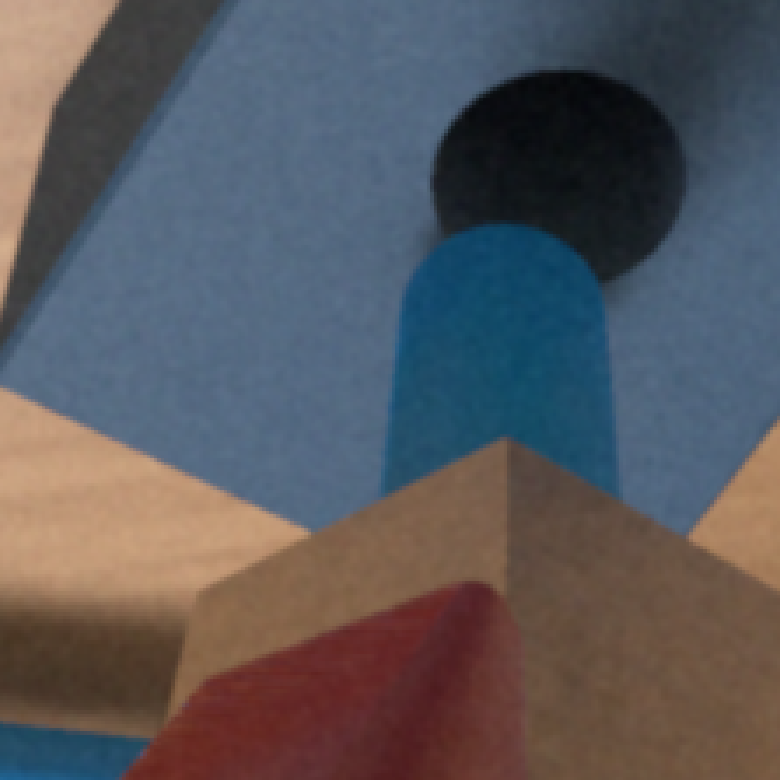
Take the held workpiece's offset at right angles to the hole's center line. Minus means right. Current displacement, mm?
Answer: 3.7 mm
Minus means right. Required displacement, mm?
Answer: -3.7 mm
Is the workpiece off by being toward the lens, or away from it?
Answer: Away from the lens, 6.2 mm.
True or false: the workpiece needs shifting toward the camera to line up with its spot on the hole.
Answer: True
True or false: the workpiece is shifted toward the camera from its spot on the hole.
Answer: False
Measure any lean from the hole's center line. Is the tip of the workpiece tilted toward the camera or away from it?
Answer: away
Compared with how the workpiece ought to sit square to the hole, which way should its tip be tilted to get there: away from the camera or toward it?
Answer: Toward it
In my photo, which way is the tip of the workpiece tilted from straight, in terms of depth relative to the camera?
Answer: Away from the camera
